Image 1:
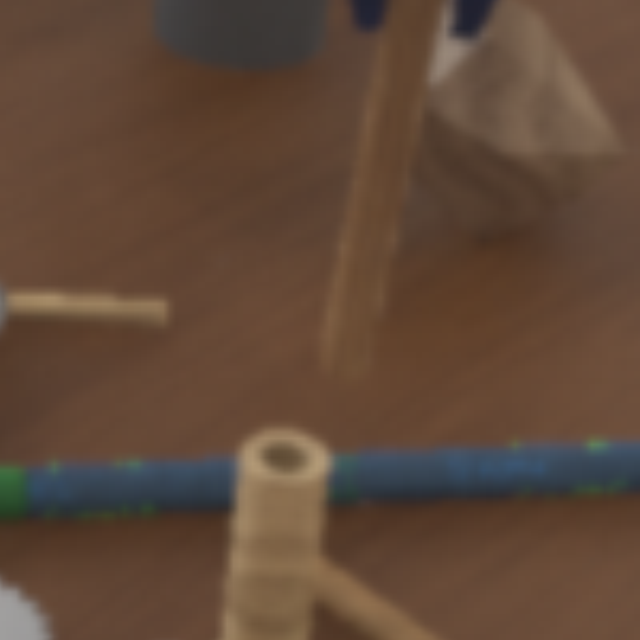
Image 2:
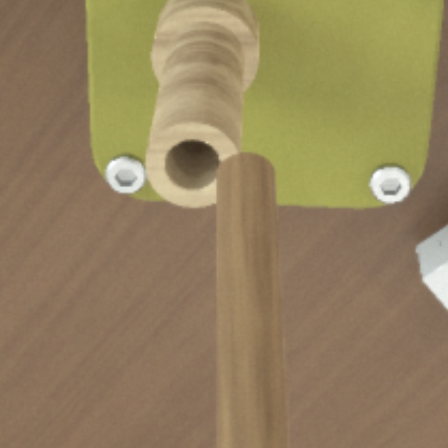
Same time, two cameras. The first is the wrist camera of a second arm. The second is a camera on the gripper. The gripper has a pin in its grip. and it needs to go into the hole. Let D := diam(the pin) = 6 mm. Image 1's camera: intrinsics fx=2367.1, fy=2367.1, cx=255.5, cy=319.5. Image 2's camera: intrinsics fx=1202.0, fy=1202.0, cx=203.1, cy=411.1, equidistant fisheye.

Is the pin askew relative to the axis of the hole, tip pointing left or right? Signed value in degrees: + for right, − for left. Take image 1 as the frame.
-3

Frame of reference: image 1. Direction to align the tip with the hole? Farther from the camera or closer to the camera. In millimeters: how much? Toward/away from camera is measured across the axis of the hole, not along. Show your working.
Image 1: tip at x=344, y=361, hole at x=285, y=456
Image 2: tip at x=245, y=175, hole at x=192, y=165
Let g be the gap along the axis, d the offset away from image 1's camera, and s the offset to the right in image 1
s ≈ 5.6 mm
In image 1 it looks 12.1 mm out along the axis: 0.82 g + 0.57 d - 0.01 s = 12.1
In image 2 it looks 0.3 mm out along the axis: 0.45 g - 0.89 d - 0.03 s = 0.3
Solving: g = 11.2 mm, d = 5.2 mm
Final answer: closer, 5.2 mm

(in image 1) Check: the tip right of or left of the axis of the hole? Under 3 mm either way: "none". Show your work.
Tip at x=344, y=361, hole at x=285, y=456
Gap along the axis ≈ 11.3 mm
Pushed straight in, it lands at x=334, y=439
Its miss has a component of 46.5 px right
Scale that way ≈ 8.27 px/mm
Offset = 46.5 / 8.27 = 5.6 mm
Final answer: right

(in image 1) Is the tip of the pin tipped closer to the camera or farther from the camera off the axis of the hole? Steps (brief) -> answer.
If it were straight, the pin would be seen about 58° from end-on
It's seen about 45° from end-on
Its back end leans 58 - 45 = 13° closer to the camera, so its tip points farther from the camera
Final answer: farther
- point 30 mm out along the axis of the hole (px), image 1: x=309, y=240
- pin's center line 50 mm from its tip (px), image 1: x=411, y=29
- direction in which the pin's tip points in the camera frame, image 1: [-0.11, 0.71, 0.70]
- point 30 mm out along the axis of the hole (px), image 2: x=176, y=312
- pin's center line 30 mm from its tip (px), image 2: x=252, y=403
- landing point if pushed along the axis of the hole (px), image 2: x=246, y=129

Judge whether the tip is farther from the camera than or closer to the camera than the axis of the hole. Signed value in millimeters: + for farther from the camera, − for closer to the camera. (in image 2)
-5.0

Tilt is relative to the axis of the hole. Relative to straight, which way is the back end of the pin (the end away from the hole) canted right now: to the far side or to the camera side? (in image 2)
Far side

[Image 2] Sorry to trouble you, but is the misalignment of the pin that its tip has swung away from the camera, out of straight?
No
